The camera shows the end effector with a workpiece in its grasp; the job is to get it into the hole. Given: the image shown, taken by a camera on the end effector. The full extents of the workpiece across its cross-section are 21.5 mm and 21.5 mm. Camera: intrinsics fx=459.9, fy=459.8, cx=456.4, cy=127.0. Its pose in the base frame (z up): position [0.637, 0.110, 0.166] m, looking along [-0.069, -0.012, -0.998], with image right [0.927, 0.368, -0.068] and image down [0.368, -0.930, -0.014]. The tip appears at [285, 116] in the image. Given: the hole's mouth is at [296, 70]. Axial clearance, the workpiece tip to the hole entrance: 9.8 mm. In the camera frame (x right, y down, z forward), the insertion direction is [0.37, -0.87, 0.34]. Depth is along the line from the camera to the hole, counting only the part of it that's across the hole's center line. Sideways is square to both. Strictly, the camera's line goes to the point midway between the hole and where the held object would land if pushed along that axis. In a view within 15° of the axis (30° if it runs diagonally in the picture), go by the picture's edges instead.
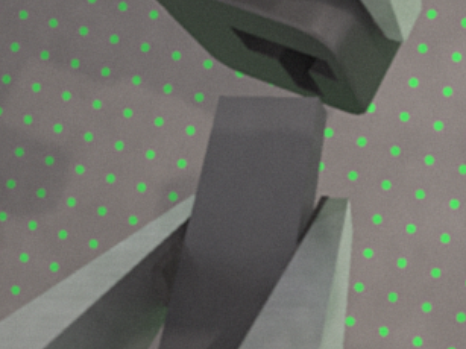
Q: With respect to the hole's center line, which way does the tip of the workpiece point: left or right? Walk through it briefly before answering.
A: Tip at [285, 116]
30 mm back along its center line: [263, 245]
If it were straight, that would be at [217, 235]
The difference has a component of 43.7 px right
At about 4.88 px/mm, that's 43.7 / 4.88 = 9.0 mm
Its rear end leans asin(9.0 / 30) = 17° that way, so its tip points left
=> Left
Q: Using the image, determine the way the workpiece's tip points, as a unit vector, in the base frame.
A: [-0.35, 0.86, -0.37]
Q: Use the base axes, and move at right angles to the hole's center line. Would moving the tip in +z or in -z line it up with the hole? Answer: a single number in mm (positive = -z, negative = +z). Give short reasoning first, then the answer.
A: Move right ≈ -3.3 mm, along [0.91, -0.15, -0.39]
Move away from the camera ≈ -5.0 mm, along [-0.42, -0.32, -0.85]
z: -3.3 × -0.39 + -5.0 × -0.85 = 5.5 mm
=> -5.5
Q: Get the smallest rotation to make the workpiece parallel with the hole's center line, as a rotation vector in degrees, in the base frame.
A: [3, -7, -19]
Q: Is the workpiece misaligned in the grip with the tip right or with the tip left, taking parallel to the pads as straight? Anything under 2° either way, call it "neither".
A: neither
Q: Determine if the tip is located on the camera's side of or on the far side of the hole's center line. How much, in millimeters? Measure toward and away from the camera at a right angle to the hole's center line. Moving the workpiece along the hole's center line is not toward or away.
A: Far side, 5.0 mm
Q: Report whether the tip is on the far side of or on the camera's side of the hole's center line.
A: Far side
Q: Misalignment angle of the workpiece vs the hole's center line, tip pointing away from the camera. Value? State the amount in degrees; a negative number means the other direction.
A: 11
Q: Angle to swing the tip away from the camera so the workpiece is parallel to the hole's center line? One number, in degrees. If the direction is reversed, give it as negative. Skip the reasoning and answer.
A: -11
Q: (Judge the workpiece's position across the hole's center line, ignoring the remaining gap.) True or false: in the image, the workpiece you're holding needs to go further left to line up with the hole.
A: True
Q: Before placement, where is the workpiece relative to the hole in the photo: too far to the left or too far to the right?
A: It's too far to the right.
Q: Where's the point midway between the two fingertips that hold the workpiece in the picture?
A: [276, 210]
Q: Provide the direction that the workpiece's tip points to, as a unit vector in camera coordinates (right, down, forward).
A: [0.02, -0.92, 0.38]
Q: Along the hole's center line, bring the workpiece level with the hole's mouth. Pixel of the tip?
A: [305, 82]
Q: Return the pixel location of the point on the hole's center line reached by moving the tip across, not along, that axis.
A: [274, 105]
